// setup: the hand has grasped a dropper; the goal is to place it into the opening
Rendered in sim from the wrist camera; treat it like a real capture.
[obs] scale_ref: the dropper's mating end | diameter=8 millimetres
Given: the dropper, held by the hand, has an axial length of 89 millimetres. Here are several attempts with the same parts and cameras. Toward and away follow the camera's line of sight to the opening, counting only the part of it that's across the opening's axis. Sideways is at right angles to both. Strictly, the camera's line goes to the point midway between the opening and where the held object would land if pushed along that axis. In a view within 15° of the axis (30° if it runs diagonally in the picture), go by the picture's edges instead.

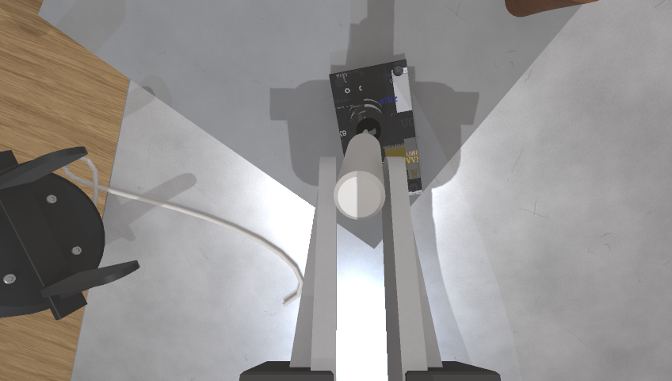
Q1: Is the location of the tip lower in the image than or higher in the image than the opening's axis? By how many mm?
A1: Higher, 0.6 mm

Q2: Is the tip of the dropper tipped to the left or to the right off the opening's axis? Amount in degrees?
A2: Right, 2°

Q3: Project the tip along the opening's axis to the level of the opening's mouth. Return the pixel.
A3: [365, 129]

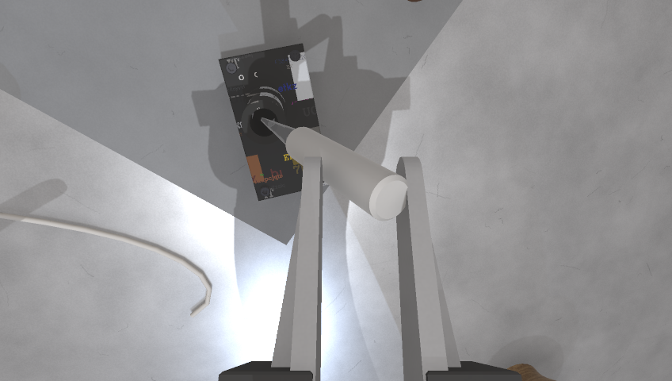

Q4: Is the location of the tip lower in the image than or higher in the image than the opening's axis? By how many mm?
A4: Higher, 1.4 mm

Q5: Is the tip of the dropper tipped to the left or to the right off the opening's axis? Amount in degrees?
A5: Left, 20°

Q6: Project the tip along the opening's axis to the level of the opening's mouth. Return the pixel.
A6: [262, 119]

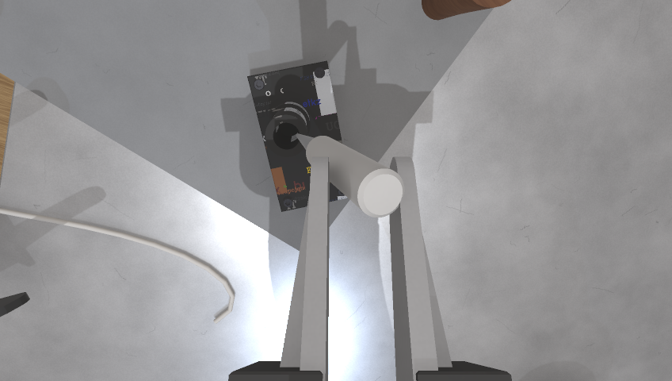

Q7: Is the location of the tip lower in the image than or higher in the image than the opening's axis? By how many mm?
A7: Higher, 0.4 mm

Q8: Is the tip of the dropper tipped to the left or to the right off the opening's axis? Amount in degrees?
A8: Left, 13°

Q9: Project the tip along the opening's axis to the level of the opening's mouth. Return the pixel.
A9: [297, 135]

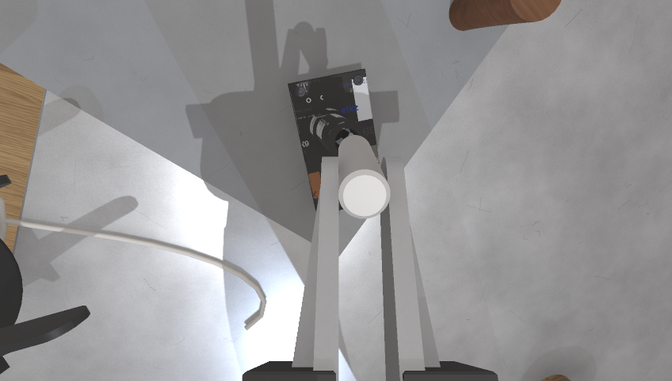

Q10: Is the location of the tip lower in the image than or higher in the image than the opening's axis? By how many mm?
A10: Higher, 3.6 mm

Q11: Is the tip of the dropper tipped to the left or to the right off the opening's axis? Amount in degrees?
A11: Right, 11°

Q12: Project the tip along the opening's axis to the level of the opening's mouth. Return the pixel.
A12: [349, 133]

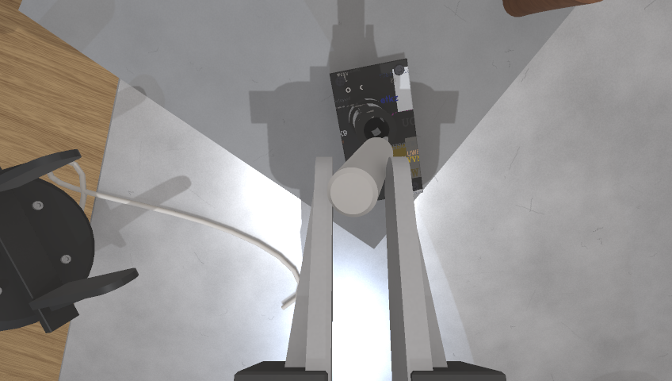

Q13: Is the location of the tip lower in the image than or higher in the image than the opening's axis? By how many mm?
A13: Lower, 2.7 mm

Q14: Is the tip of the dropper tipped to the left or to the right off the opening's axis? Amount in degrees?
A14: Right, 12°

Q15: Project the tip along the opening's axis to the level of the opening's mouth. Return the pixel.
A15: [384, 136]

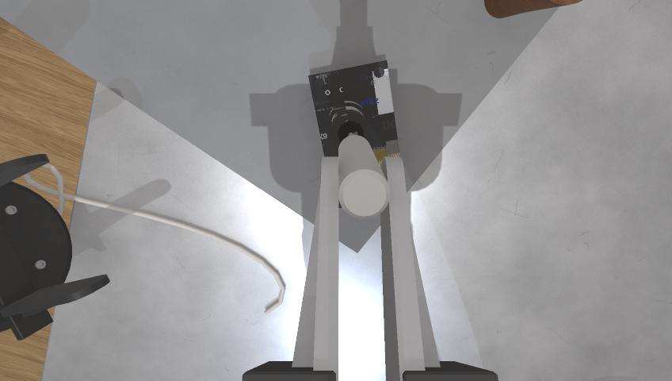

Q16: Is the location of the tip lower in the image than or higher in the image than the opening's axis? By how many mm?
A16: 0.0 mm

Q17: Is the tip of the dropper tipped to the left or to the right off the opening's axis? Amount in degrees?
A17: 0°

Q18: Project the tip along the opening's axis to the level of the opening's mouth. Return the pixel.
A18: [350, 134]

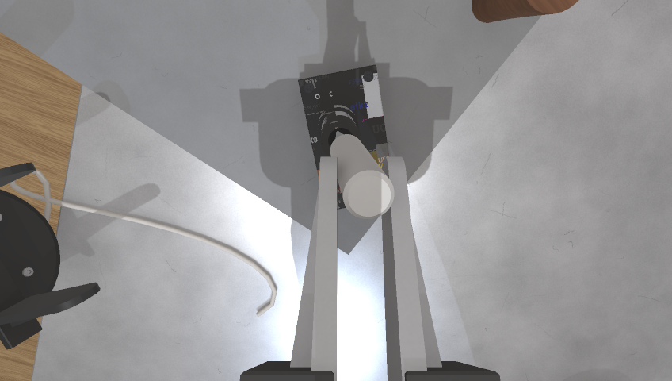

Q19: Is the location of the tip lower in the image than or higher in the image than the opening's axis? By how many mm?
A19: Higher, 3.7 mm

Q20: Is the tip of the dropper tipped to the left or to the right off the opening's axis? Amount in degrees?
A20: Left, 3°

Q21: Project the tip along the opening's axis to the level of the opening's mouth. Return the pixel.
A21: [337, 132]

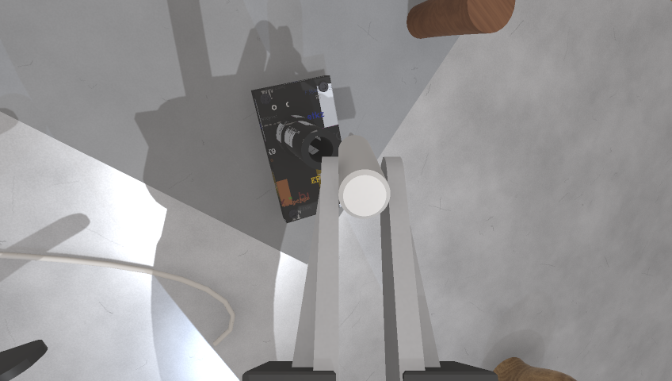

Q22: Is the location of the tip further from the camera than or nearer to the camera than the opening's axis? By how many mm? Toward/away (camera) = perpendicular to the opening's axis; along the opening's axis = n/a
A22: Further, 7.9 mm

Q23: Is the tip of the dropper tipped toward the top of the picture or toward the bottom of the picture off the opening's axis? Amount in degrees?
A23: Up, 9°

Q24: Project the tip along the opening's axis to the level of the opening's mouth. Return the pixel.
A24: [346, 132]
